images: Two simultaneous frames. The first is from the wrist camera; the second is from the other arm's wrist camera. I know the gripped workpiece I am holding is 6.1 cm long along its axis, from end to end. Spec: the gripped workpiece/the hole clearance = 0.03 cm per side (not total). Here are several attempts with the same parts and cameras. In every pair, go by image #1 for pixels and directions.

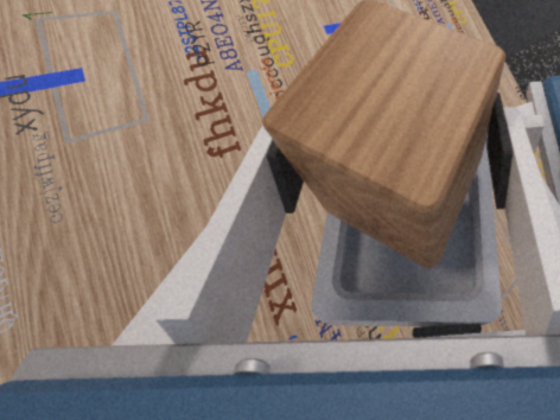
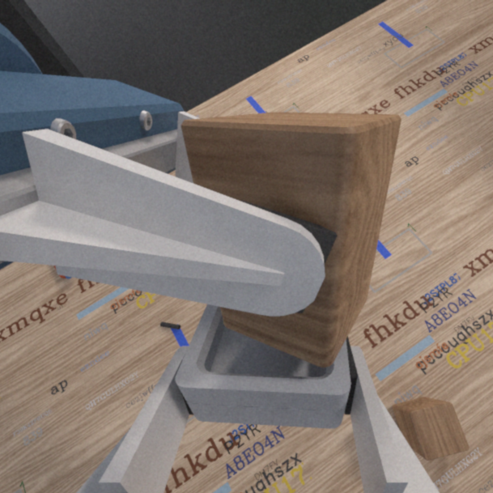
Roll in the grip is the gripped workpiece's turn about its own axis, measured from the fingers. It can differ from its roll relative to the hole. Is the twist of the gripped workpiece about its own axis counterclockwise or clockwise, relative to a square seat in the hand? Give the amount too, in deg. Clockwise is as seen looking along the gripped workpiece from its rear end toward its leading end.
Clockwise, 27°
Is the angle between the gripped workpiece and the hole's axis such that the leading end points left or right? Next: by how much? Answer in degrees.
Right, 5°
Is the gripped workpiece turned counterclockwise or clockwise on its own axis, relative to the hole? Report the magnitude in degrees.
Clockwise, 25°
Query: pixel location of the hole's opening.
(411, 215)

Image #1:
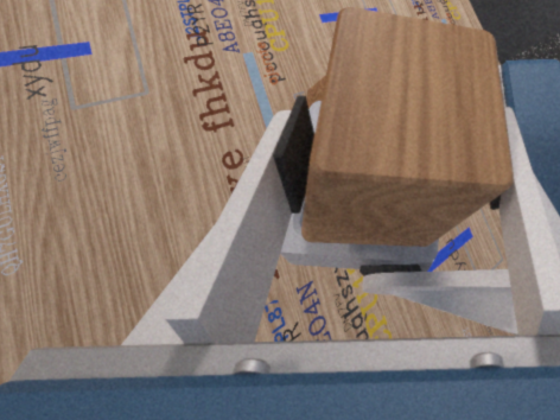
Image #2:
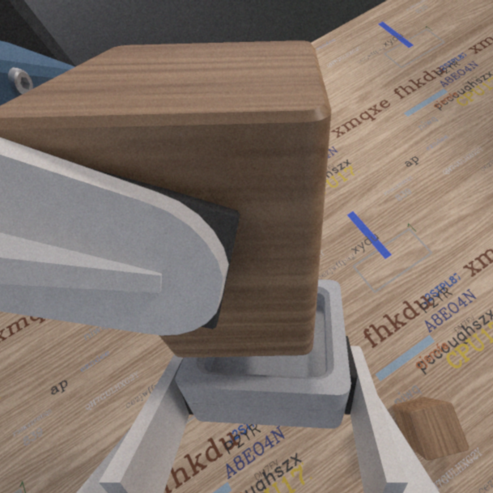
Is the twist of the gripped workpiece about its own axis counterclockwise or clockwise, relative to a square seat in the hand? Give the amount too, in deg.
0°
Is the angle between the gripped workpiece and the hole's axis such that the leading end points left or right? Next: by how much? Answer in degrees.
Left, 10°
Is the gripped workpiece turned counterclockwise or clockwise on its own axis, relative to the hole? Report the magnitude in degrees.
Counterclockwise, 4°
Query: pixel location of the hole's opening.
(367, 172)

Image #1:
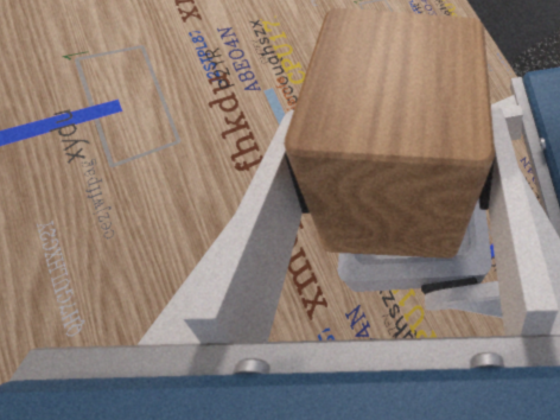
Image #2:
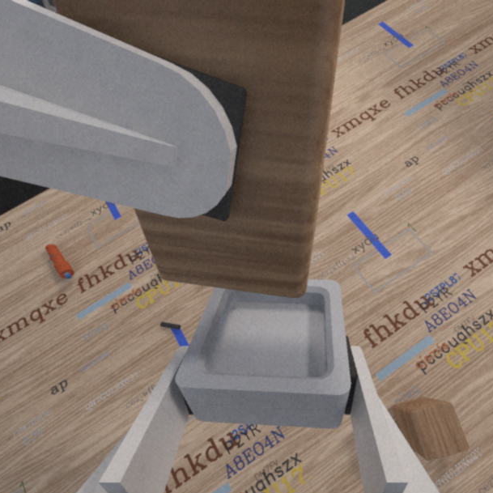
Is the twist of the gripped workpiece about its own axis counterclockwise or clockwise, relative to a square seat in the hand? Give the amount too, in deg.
Clockwise, 2°
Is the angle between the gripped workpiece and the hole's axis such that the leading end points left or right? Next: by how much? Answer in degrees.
Left, 4°
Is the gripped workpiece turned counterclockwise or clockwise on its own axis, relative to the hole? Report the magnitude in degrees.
Clockwise, 4°
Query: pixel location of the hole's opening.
(414, 196)

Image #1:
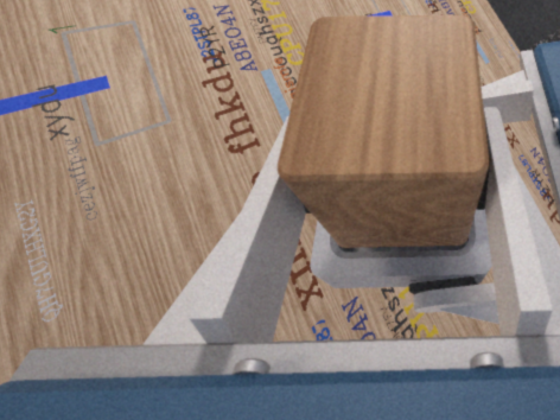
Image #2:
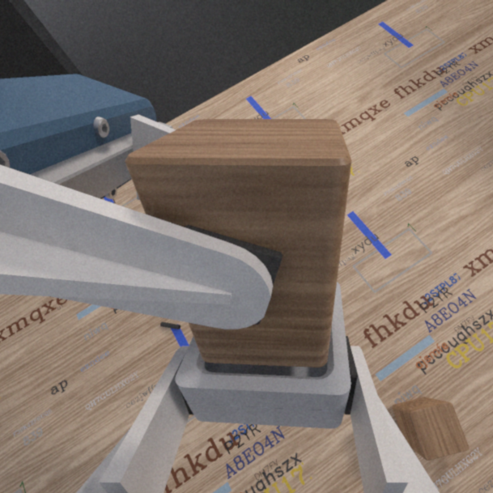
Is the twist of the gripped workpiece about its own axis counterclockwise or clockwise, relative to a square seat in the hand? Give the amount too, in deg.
0°
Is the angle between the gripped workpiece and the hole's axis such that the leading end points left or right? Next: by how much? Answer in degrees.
0°
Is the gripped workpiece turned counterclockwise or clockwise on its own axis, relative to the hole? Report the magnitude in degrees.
0°
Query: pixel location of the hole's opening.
(404, 180)

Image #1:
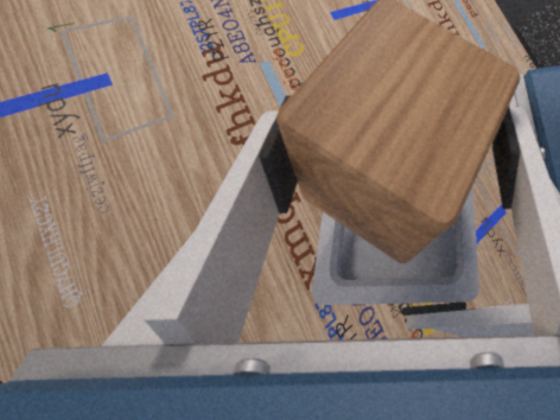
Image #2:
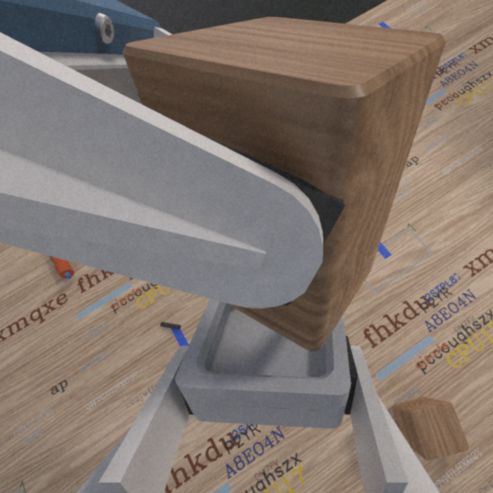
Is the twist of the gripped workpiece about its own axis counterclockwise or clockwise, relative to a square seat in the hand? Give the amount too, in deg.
Clockwise, 29°
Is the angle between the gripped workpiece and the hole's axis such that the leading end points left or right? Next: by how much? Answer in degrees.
Left, 10°
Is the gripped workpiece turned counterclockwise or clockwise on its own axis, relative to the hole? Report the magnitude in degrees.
Clockwise, 29°
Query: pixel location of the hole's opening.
(398, 210)
